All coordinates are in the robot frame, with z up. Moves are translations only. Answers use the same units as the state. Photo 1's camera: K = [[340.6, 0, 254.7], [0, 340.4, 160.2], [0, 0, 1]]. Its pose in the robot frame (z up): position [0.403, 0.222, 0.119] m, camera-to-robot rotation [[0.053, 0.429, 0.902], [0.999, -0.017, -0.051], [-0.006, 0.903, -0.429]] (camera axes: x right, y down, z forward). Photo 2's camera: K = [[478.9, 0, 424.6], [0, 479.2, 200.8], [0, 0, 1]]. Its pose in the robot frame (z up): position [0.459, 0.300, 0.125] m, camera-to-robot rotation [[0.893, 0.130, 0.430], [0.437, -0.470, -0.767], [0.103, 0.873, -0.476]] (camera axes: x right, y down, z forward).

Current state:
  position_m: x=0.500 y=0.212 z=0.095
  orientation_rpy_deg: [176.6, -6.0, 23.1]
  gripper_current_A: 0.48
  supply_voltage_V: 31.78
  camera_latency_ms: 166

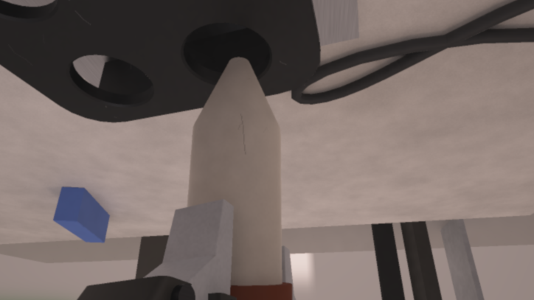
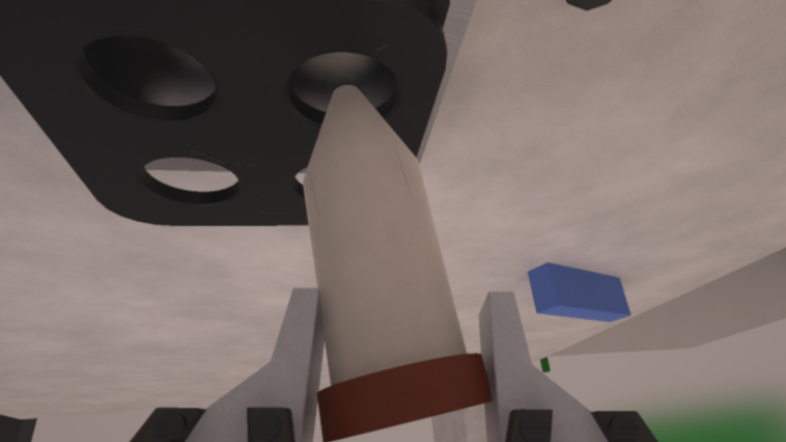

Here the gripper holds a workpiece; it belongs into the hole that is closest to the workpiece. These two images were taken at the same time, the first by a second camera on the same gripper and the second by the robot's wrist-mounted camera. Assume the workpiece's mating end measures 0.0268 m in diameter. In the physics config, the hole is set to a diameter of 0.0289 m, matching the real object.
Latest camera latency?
166 ms
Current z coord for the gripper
0.095
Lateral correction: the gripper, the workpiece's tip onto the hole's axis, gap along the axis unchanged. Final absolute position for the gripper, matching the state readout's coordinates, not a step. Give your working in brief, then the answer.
Now at x=0.500 y=0.212 z=0.095
Move by x=0.001 y=-0.004 z=0.000
x: 0.500 + 0.001 = 0.501
y: 0.212 - 0.004 = 0.208
z: 0.095 + 0.000 = 0.095
=> x=0.501 y=0.208 z=0.095
